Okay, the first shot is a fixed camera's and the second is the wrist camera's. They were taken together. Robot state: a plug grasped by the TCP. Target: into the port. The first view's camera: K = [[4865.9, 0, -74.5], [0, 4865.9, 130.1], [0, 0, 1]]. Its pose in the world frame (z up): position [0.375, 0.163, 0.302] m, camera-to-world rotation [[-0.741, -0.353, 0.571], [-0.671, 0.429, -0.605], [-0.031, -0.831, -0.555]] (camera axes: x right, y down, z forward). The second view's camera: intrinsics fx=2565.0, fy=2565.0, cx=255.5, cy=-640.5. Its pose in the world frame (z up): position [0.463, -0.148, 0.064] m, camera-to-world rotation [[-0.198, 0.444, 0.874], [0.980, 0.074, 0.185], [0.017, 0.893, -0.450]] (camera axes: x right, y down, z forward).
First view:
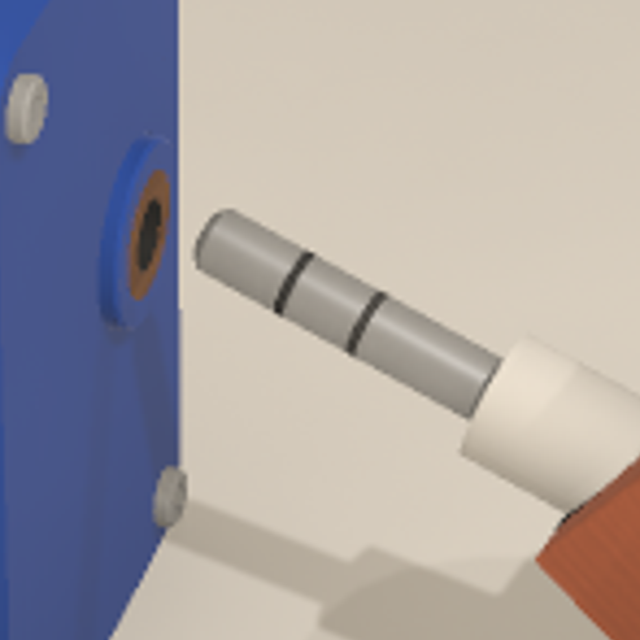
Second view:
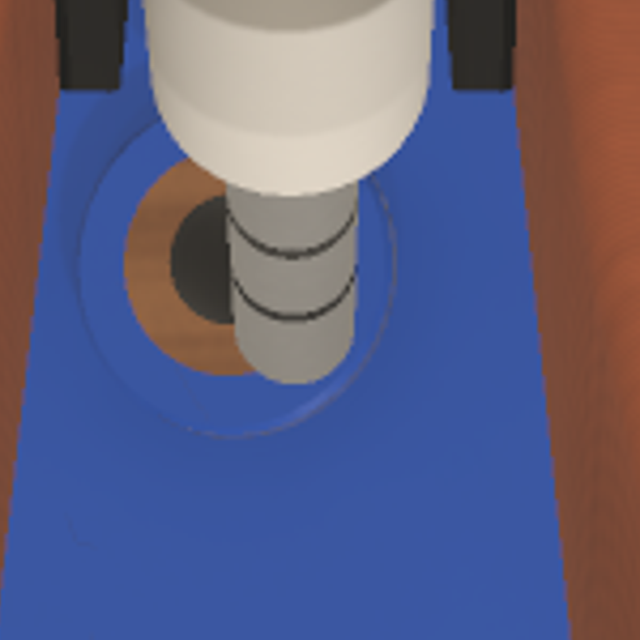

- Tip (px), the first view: (205, 234)
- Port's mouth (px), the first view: (148, 234)
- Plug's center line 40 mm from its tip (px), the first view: (593, 449)
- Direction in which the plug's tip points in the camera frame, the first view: [-0.84, -0.47, 0.26]
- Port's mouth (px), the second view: (230, 258)
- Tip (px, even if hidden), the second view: (294, 330)
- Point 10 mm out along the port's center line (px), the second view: (195, 233)
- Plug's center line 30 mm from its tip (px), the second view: (289, 62)
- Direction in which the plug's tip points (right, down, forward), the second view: [0.02, 0.68, 0.74]
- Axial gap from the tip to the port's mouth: 7.0 mm
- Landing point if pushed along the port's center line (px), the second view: (315, 344)
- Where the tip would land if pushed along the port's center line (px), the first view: (132, 220)
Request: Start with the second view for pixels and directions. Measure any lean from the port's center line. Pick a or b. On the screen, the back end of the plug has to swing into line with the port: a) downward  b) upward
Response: a
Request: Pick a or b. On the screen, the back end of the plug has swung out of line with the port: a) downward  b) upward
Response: b
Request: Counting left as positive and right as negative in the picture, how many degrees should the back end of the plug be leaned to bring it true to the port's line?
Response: 8.8°
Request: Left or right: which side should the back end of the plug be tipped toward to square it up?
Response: Left
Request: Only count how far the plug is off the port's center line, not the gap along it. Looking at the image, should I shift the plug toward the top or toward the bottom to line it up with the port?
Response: Shift it toward the top of the image.
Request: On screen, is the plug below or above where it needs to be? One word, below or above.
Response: below
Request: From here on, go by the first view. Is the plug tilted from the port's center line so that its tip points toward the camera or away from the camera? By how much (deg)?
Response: Toward, 2.0°
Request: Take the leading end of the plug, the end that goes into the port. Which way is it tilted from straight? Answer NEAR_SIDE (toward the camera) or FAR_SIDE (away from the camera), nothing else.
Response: NEAR_SIDE
